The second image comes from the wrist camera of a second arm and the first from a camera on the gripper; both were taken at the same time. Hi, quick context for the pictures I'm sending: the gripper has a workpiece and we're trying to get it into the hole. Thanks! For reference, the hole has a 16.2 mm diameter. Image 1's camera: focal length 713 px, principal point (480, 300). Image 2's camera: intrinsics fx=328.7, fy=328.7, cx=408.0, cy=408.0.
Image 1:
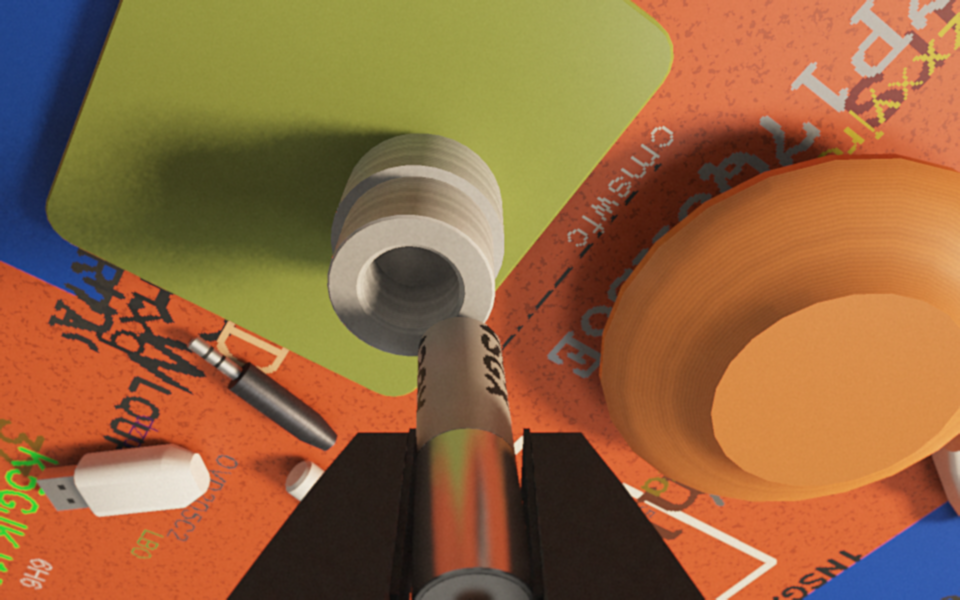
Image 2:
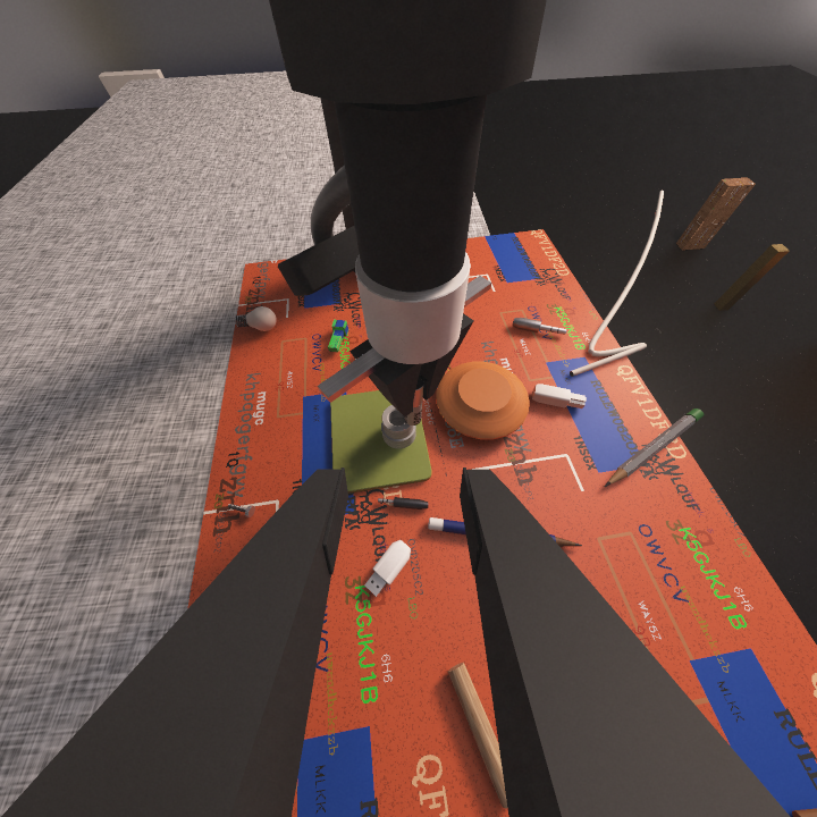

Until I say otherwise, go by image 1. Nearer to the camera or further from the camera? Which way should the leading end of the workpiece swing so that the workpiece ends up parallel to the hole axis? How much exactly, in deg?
1 degree nearer
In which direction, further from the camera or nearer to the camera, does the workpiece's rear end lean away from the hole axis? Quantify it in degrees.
1 degree nearer
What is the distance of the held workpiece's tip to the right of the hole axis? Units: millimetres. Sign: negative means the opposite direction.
9.1
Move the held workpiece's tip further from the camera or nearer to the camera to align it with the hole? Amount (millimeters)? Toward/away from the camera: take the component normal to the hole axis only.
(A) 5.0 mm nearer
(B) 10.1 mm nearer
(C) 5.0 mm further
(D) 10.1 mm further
B
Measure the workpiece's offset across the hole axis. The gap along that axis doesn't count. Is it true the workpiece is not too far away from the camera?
No
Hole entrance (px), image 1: (411, 291)
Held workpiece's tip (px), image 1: (459, 350)
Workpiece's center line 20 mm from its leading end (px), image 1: (463, 429)
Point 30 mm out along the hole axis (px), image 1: (392, 414)
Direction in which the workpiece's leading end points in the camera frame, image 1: [-0.06, -0.53, 0.84]
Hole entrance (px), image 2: (397, 417)
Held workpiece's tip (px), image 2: (412, 418)
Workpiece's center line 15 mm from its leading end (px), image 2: (413, 409)
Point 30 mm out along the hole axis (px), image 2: (395, 398)
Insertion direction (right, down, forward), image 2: [0.02, 0.52, 0.85]
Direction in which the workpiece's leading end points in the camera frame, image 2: [-0.01, 0.56, 0.83]
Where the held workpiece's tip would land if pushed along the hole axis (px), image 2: (412, 419)
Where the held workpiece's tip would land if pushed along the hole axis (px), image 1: (459, 344)
